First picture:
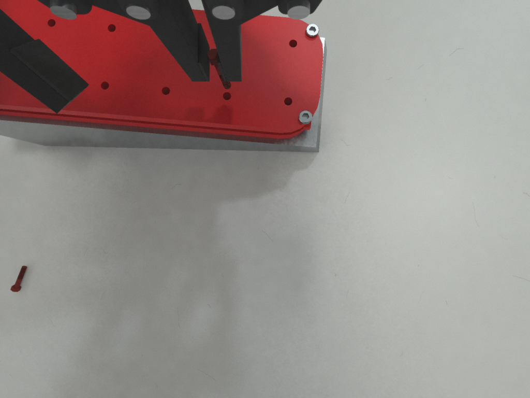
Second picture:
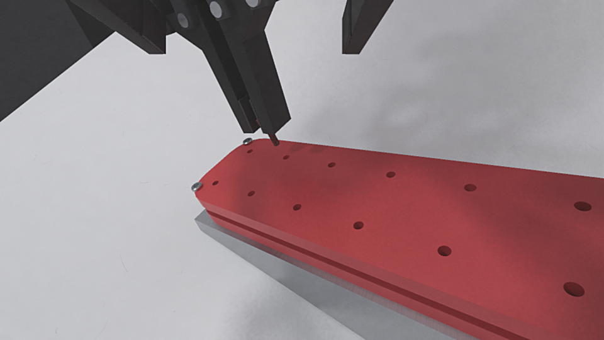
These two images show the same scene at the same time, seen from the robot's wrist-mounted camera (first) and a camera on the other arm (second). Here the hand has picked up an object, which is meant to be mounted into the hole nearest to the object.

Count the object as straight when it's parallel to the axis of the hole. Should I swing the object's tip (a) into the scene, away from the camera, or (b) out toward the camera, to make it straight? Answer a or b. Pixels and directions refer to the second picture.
b
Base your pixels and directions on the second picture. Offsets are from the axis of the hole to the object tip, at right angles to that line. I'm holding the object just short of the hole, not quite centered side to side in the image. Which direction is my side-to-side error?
Leftward.
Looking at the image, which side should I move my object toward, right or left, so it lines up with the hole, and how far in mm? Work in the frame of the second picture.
Right, 1.4 mm
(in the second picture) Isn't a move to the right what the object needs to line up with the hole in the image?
Yes
